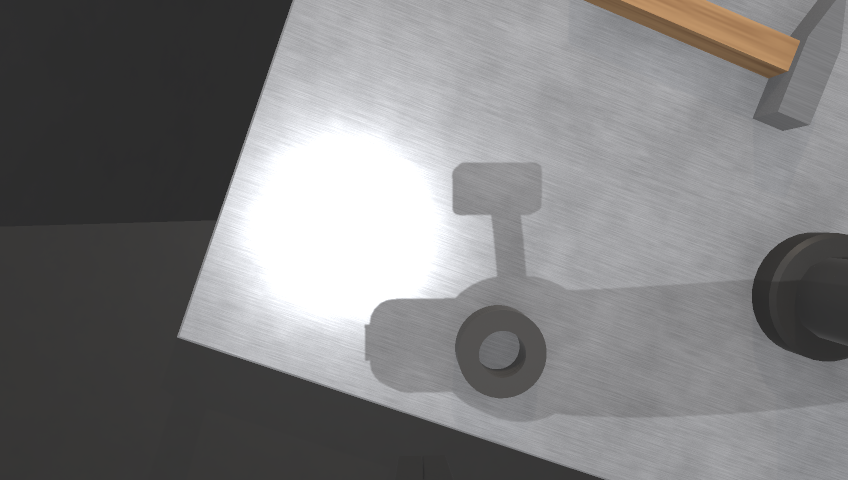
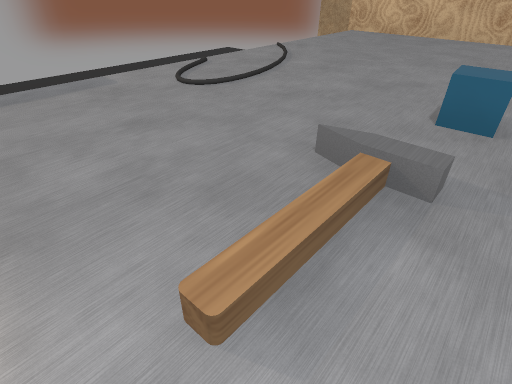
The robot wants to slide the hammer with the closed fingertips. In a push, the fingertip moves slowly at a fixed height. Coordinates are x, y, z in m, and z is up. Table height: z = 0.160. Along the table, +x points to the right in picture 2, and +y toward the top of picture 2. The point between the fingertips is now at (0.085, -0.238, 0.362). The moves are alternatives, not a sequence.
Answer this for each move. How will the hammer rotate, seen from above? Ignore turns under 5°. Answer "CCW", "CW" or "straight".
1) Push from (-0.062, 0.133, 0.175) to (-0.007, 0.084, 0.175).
CW
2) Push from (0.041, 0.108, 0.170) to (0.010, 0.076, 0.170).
straight
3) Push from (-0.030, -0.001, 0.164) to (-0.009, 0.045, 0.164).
CW
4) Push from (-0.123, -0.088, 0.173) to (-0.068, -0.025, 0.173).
straight
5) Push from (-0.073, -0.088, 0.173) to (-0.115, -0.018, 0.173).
CW
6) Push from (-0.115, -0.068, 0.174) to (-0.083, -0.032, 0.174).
straight
